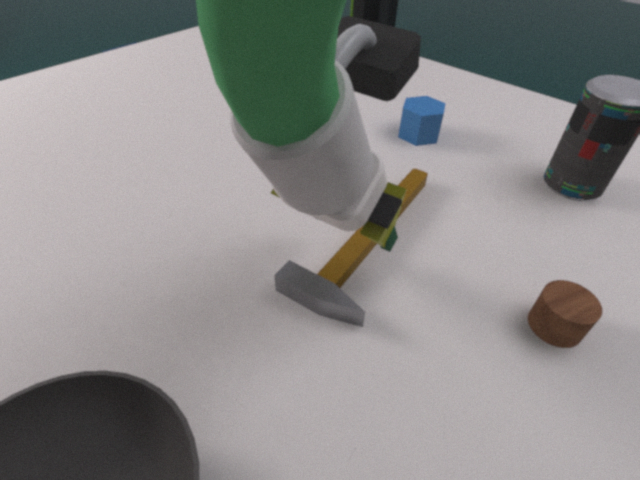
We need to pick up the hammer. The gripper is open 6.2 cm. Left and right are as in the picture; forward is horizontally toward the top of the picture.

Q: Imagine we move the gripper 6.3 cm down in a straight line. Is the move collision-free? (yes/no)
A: no
